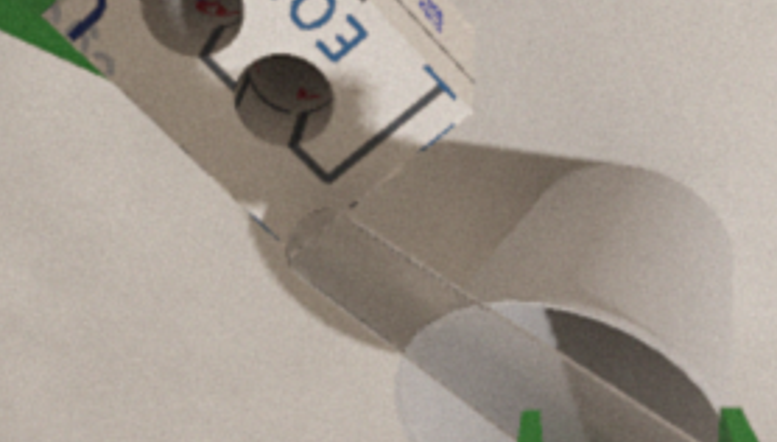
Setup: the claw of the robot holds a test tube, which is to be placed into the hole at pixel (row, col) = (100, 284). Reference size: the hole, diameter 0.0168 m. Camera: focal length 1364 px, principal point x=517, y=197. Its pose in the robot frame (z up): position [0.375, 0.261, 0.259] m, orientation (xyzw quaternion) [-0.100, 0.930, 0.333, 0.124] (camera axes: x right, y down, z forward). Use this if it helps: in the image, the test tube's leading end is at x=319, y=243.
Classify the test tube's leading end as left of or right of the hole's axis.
right

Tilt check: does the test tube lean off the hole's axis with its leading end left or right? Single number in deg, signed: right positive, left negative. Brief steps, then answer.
Leading end at x=319, y=243
50 mm back along its center line: x=481, y=357
If it were straight, that would be at x=279, y=409
The difference has a component of 181.7 px right
At about 7.08 px/mm, that's 181.7 / 7.08 = 25.7 mm
Its tail end leans asin(25.7 / 50) = 31° that way, so its leading end points left
Answer: -31

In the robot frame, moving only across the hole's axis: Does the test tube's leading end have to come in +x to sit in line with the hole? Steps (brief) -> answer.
Move right ≈ -12.4 mm, along [-0.95, 0.21, -0.23]
Move away from the camera ≈ -21.2 mm, along [0.14, 0.94, 0.31]
x: -12.4 × -0.95 + -21.2 × 0.14 = 8.8 mm
Answer: yes

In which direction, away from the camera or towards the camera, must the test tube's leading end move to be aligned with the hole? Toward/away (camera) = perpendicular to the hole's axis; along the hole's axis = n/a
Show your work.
Leading end at x=319, y=243, hole at x=284, y=100
Gap along the axis ≈ 5.7 mm
Pushed straight in, it lands at x=322, y=228
Its miss has a component of 112.0 px away from the camera
Scale that way ≈ 5.29 px/mm
Offset = 112.0 / 5.29 = 21.2 mm
Answer: towards

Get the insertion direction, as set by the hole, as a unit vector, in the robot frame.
[0.28, 0.26, -0.92]

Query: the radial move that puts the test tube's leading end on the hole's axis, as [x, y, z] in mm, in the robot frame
[8.9, -22.6, -3.6]

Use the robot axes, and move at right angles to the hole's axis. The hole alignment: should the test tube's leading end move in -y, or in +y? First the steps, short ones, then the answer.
Move right ≈ -12.4 mm, along [-0.95, 0.21, -0.23]
Move away from the camera ≈ -21.2 mm, along [0.14, 0.94, 0.31]
y: -12.4 × 0.21 + -21.2 × 0.94 = -22.5 mm
Answer: -y

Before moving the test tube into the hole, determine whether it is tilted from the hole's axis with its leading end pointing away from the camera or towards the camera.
away

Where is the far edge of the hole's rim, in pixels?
x=271, y=144

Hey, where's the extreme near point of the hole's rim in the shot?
x=296, y=55
